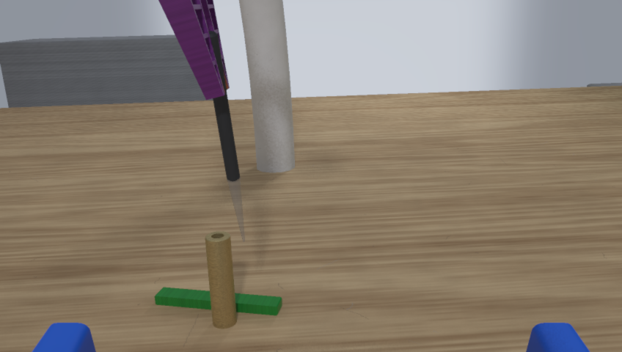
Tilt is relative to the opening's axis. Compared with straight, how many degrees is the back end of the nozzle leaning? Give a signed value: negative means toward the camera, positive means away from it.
-15.7°
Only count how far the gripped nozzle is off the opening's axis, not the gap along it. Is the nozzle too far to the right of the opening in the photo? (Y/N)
Y
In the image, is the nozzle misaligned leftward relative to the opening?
No
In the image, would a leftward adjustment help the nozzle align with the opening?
Yes
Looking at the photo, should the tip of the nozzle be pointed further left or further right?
It should be pointed further left.
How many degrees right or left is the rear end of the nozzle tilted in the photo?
4.7° left.
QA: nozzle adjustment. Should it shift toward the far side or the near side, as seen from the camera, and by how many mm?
Far side, 11.3 mm
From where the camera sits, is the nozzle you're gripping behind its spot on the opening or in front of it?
In front
